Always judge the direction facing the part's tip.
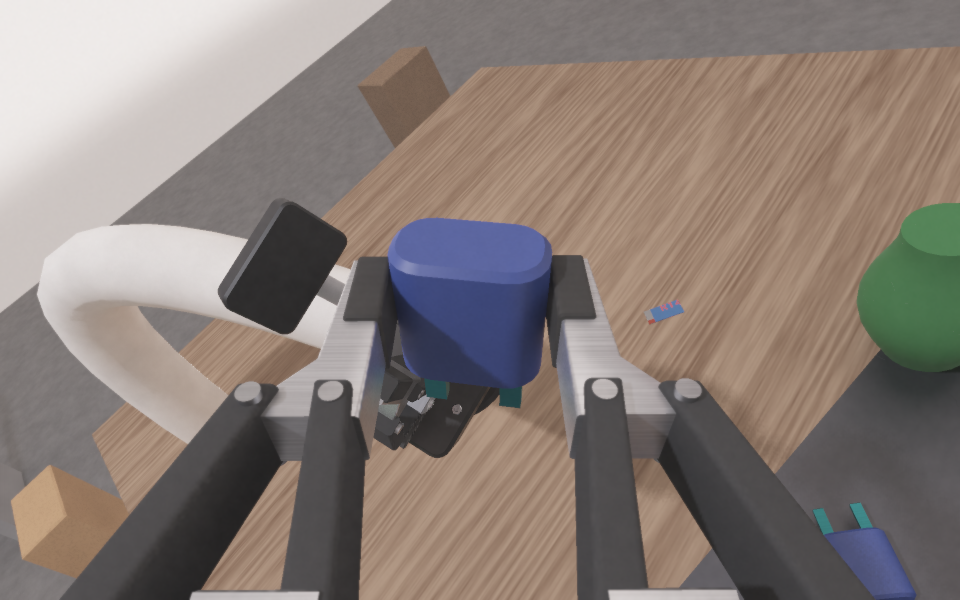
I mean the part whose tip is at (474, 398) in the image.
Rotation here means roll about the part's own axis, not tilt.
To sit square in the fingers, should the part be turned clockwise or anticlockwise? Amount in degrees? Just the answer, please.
9° clockwise
